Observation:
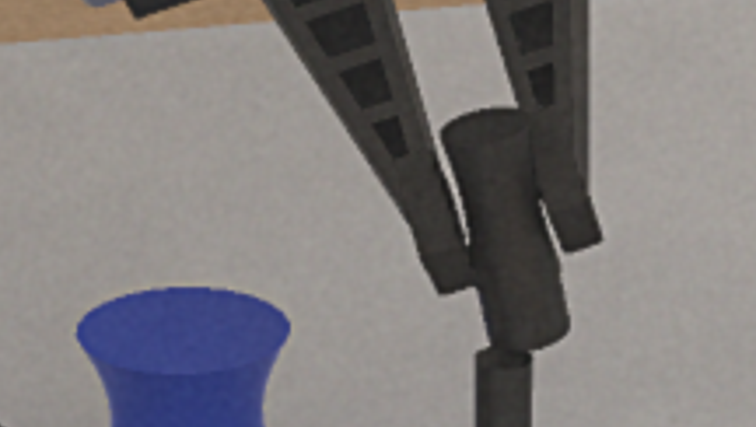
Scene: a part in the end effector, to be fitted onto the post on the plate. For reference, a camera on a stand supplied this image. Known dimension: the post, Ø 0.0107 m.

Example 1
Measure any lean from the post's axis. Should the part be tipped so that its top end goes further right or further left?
right
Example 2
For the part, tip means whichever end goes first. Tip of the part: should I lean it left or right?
Left.
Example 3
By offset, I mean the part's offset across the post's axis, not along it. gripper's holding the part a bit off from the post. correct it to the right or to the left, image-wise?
to the left
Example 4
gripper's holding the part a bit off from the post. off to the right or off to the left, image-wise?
to the right
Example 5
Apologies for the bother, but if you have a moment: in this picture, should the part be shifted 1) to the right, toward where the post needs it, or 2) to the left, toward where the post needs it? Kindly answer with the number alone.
2
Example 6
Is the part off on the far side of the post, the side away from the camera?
Yes
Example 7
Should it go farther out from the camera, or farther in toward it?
Farther in toward the camera, 5.2 mm.
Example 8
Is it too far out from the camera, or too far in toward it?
Too far out from the camera, 5.2 mm.
